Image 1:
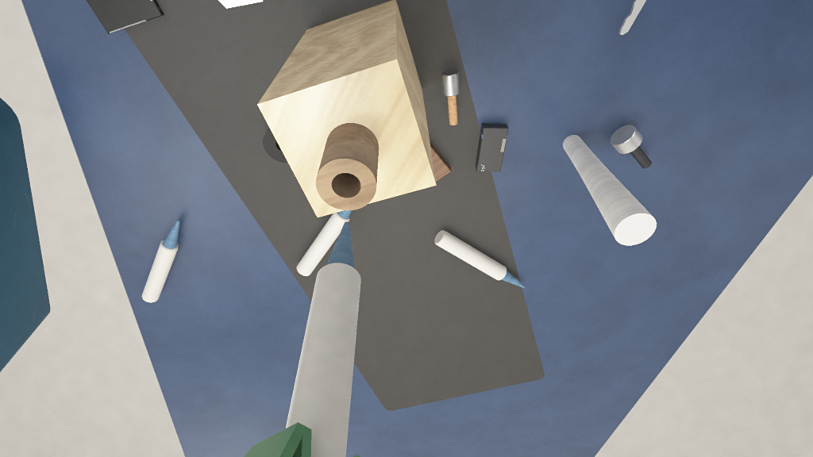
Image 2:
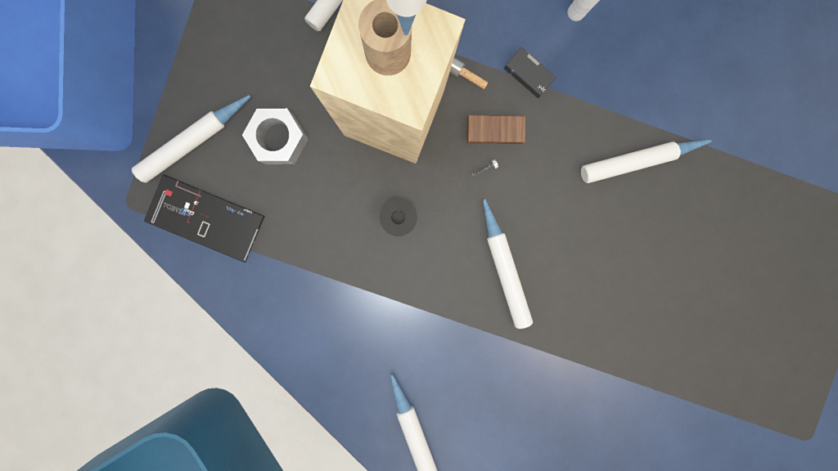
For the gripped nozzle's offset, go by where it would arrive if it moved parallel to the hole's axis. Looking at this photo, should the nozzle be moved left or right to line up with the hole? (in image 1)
It should be moved left.
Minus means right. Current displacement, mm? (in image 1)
-2.4 mm
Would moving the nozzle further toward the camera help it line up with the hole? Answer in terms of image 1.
Yes
